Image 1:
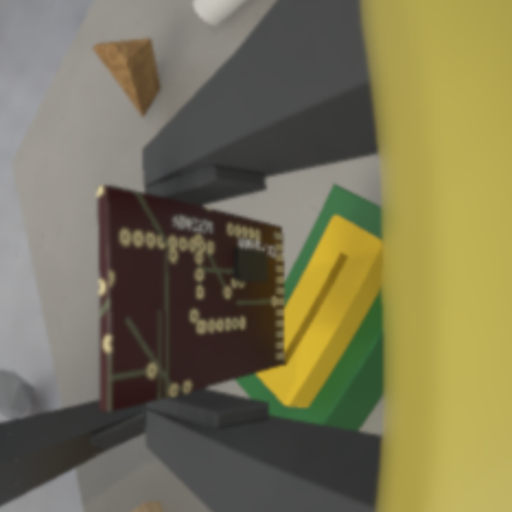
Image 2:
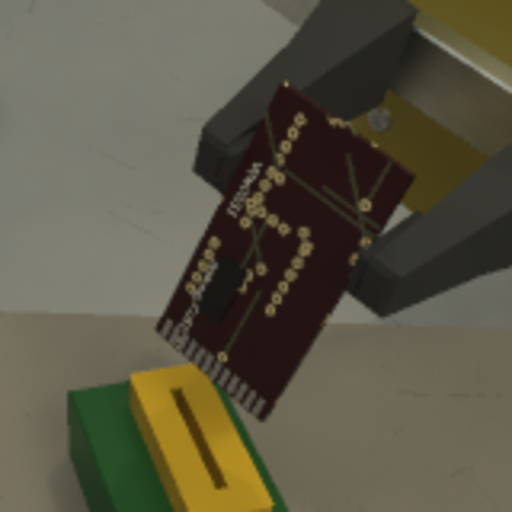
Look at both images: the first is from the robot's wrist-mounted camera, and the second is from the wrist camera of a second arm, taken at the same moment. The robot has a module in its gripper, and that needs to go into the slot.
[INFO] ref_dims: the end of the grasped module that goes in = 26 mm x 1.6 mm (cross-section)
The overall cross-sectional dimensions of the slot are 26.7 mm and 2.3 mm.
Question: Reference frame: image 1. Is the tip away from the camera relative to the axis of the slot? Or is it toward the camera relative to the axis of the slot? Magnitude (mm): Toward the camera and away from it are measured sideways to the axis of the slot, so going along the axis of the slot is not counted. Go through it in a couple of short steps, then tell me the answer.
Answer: Image 1: tip at x=281, y=296, slot at x=313, y=310
Image 2: tip at x=208, y=375, slot at x=197, y=436
Let g be the gap along the axis, d the offset away from image 1's camera, and s the offset downward in image 1
s ≈ -0.7 mm
In image 1 it looks 6.8 mm out along the axis: 0.62 g + 0.79 d = 6.8
In image 2 it looks 10.8 mm out along the axis: 0.72 g - 0.43 d - 0.54 s = 10.8
Solving: g = 13.4 mm, d = -1.9 mm
Final answer: Toward, 1.9 mm
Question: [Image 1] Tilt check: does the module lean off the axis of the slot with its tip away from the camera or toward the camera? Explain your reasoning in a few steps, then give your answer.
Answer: If it were straight, the module would be seen about 42° from end-on
It's seen about 23° from end-on
Its tail end leans 42 - 23 = 19° toward the camera, so its tip points away from the camera
Final answer: Away
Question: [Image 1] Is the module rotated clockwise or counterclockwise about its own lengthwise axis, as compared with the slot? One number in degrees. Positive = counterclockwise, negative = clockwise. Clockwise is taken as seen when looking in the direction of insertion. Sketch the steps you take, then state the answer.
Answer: Across its tip, its midline runs from x=279, y=227 to x=280, y=365
Matched to the slot, that would run from x=312, y=234 to x=249, y=353
So it's rolled about 32° counterclockwise
Final answer: 32
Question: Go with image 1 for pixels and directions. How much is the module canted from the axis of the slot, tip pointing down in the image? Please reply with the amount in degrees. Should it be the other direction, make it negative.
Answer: -7
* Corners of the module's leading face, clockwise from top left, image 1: x=275, y=227, x=282, y=226, x=284, y=365, x=277, y=364
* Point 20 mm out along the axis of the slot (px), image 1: x=250, y=290
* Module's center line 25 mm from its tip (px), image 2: x=272, y=260
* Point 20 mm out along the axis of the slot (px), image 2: x=205, y=351
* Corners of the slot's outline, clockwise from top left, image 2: x=169, y=389, x=180, y=387, x=228, y=487, x=216, y=489
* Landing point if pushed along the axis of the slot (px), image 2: x=203, y=430
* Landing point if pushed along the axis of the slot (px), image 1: x=321, y=309
